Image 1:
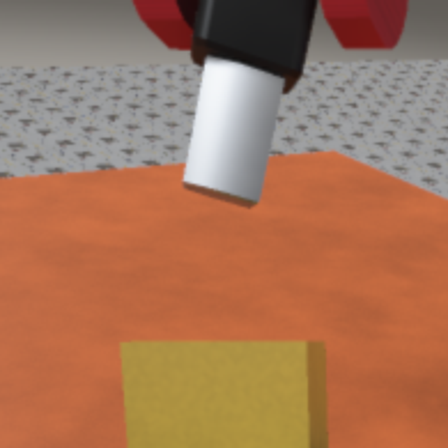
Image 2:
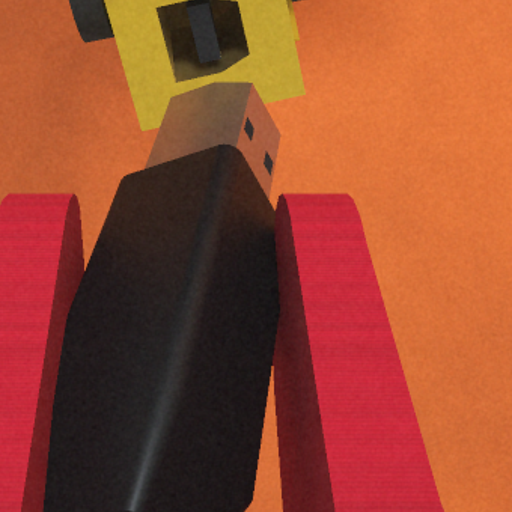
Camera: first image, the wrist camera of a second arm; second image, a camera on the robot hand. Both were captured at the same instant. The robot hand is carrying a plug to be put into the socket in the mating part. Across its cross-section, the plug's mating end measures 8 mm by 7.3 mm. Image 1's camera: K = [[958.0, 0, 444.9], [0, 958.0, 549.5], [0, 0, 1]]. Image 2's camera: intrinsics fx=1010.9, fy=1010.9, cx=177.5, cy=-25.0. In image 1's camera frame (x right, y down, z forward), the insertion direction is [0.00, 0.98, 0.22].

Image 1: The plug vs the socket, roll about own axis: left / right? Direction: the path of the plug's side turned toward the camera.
Right

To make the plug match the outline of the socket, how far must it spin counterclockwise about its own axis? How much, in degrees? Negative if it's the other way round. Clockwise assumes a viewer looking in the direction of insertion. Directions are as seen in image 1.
-15

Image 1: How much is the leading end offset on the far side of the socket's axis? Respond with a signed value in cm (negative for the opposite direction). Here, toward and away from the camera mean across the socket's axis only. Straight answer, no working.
0.1

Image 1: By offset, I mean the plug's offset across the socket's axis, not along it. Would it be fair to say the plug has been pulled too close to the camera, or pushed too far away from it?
pushed

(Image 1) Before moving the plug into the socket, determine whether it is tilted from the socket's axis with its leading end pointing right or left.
Left

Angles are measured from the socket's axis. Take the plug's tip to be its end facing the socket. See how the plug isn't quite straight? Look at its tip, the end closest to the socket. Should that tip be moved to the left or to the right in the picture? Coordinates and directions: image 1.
Right
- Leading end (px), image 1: (219, 196)
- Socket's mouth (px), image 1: (232, 341)
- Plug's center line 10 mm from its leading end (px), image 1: (239, 92)
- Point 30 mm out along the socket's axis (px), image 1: (216, 20)
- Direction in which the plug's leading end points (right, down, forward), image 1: [-0.25, 0.95, 0.20]
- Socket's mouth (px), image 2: (204, 37)
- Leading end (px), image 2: (229, 119)
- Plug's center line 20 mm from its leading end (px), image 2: (186, 281)
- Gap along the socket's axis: 1.4 cm
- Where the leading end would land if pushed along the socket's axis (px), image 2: (215, 45)
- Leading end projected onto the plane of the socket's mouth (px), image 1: (226, 341)

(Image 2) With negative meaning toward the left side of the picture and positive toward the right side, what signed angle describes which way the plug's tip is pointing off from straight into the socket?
+14°

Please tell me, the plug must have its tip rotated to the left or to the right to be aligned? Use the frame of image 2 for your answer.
To the left.
